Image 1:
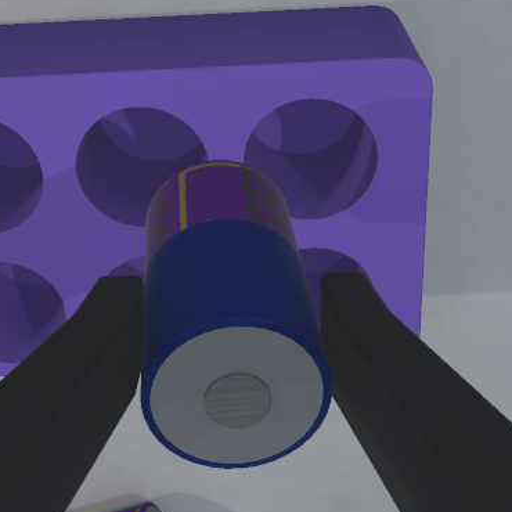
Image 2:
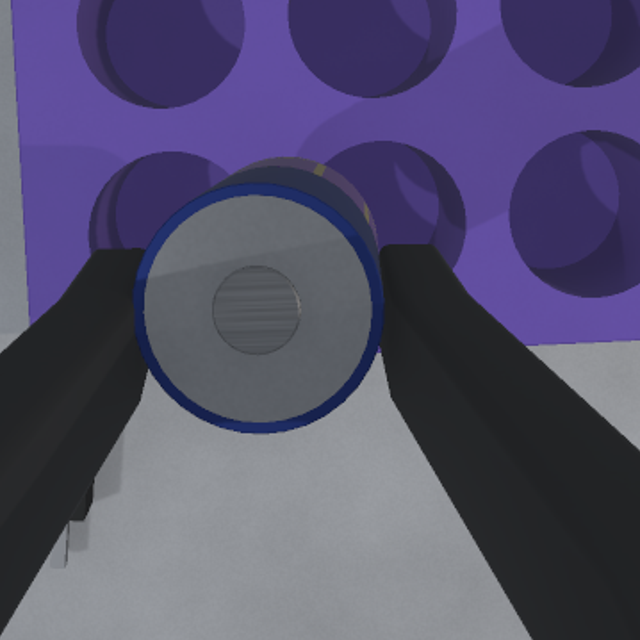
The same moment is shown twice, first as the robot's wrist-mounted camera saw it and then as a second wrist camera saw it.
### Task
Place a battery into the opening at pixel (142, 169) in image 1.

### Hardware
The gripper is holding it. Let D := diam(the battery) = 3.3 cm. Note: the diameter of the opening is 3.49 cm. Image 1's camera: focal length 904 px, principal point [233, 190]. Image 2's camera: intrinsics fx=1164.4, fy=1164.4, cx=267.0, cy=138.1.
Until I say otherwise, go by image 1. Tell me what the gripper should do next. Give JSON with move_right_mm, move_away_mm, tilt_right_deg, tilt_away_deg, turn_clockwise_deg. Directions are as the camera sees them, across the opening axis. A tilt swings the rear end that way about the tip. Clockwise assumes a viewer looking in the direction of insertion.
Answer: {"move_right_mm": -19.8, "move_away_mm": 3.4, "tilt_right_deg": -4, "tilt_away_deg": 1, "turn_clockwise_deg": 0}
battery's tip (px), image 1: [217, 223]
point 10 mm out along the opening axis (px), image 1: [139, 186]
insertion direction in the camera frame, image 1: [0.00, -0.46, 0.89]
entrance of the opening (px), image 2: [382, 224]
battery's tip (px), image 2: [286, 246]
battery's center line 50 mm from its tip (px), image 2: [263, 294]
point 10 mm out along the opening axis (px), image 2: [386, 230]
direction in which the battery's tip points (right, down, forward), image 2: [0.08, -0.04, 1.00]
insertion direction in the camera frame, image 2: [0.01, -0.04, 1.00]
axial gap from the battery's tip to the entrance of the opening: 30.2 mm
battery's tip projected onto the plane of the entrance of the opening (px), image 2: [285, 228]
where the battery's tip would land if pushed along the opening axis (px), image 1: [219, 166]
